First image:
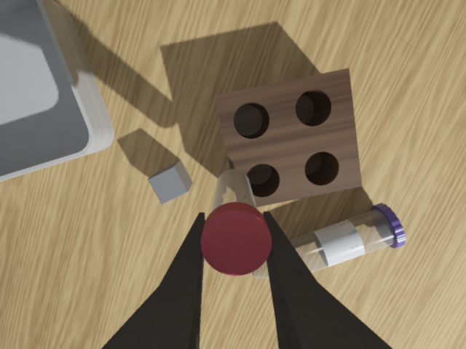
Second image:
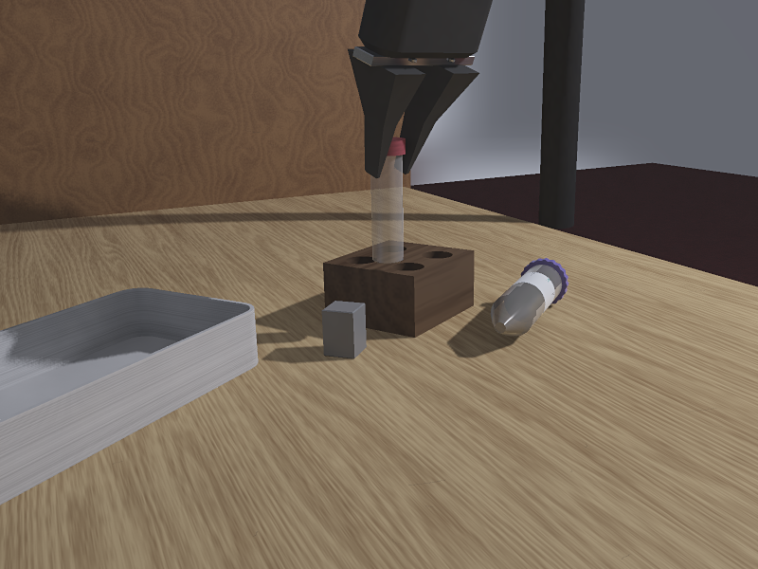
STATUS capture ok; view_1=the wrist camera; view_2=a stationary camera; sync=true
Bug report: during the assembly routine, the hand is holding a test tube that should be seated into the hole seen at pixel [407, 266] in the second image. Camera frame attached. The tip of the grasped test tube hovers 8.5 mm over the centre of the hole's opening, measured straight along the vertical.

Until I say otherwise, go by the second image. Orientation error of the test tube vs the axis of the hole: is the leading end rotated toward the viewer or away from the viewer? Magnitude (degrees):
away, 1°
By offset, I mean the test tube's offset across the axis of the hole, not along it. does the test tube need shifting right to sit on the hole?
yes
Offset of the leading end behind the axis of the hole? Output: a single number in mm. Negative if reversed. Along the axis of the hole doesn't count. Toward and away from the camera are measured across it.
-14.5
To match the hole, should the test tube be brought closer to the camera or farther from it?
Farther
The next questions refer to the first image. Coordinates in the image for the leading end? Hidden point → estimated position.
x=233, y=184
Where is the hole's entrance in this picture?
x=262, y=180
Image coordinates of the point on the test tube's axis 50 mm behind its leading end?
x=234, y=212
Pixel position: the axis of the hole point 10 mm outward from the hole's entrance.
x=264, y=184
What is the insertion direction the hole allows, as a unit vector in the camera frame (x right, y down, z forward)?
[-0.02, -0.20, 0.98]
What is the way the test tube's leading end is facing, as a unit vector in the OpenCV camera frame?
[-0.01, -0.22, 0.97]
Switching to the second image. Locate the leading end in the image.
x=387, y=260
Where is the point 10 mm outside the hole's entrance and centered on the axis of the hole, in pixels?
x=407, y=252
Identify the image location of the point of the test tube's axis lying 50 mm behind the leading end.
x=386, y=186
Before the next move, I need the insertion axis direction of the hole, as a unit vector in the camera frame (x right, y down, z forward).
[0.03, 0.96, 0.27]
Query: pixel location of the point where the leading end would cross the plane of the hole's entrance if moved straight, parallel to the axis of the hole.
x=388, y=272
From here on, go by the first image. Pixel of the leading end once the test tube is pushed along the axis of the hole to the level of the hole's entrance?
x=232, y=181
